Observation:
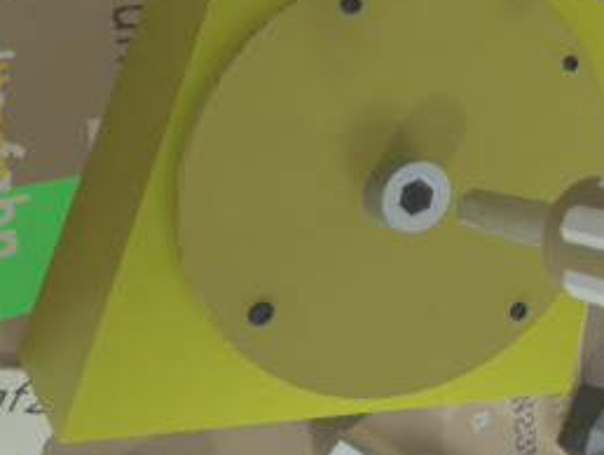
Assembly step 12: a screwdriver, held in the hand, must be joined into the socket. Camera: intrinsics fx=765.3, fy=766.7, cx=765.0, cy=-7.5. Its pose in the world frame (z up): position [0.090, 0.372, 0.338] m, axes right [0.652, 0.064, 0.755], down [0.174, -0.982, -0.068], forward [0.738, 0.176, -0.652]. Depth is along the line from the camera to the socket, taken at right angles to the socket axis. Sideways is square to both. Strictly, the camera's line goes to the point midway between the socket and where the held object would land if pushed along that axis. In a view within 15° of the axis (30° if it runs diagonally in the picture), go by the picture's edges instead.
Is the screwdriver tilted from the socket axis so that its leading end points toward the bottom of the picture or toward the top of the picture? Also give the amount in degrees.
0°
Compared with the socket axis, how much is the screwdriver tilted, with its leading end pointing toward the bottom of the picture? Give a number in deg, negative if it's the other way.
0
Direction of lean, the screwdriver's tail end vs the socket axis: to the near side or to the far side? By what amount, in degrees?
0°
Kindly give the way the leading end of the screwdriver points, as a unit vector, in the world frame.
[0.00, 0.00, -1.00]
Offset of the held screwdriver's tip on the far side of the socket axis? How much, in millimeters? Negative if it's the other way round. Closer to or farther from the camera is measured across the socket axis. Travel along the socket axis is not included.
2
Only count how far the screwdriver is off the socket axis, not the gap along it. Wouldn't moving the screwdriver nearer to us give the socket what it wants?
Yes
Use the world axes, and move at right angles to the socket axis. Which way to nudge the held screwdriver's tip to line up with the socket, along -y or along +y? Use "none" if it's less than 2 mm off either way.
none
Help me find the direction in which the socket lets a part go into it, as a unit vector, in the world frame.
[0.00, 0.00, -1.00]
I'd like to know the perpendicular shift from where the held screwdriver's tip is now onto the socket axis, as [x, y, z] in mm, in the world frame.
[-1.9, 0.0, 0.0]
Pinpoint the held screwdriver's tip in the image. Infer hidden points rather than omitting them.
(471, 207)
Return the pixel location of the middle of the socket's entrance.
(417, 196)
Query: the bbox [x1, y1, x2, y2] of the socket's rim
[400, 179, 434, 214]
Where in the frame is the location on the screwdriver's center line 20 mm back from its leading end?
(516, 217)
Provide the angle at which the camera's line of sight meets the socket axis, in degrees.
26
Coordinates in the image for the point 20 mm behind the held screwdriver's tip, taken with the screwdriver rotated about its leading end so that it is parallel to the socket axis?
(516, 217)
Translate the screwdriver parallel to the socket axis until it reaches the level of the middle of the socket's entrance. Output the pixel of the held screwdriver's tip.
(424, 196)
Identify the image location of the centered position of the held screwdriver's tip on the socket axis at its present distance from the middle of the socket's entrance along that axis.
(463, 207)
